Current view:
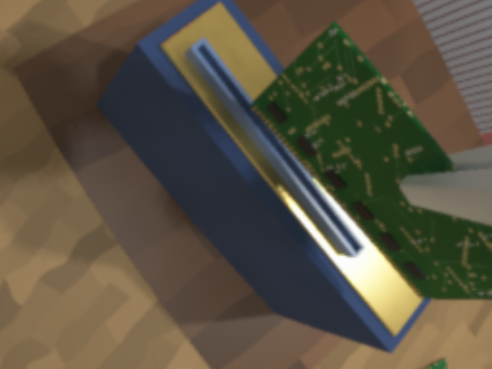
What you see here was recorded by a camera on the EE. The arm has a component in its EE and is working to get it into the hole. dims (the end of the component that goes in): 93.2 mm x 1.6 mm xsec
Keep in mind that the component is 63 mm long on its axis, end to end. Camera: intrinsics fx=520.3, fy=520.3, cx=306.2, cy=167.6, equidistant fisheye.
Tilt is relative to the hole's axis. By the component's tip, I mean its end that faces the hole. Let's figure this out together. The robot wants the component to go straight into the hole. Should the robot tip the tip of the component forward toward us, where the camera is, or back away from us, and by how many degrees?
Forward toward us, 5.7 degrees.
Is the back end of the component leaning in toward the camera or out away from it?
toward
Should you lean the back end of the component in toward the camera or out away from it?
away
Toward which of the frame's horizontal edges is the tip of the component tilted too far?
Toward the bottom edge
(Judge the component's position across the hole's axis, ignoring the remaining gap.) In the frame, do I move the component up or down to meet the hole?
up
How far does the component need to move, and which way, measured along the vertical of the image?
20.3 mm toward the top
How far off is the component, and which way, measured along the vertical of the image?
20.3 mm toward the bottom
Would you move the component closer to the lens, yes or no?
Yes
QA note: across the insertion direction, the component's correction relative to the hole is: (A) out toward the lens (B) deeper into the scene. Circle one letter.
A
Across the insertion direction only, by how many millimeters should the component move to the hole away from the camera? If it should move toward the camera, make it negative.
-14.0 mm
